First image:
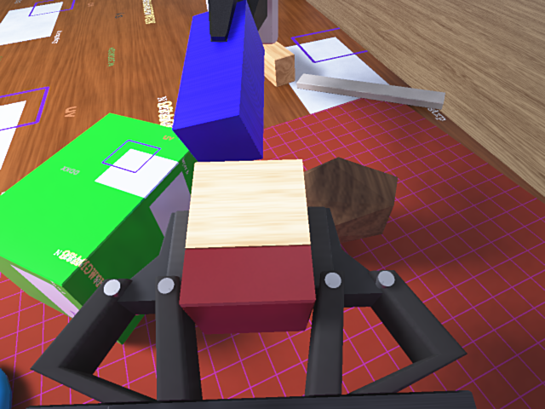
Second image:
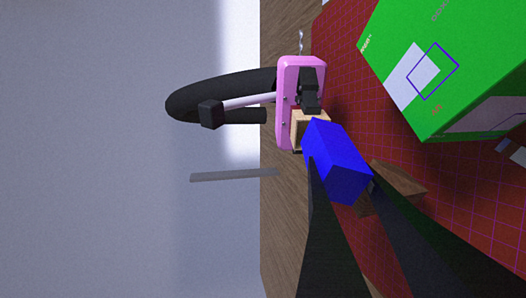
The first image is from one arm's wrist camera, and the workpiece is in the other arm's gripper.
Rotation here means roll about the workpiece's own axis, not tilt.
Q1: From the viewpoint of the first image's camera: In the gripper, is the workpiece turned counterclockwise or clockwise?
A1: counterclockwise
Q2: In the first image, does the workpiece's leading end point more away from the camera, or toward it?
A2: toward
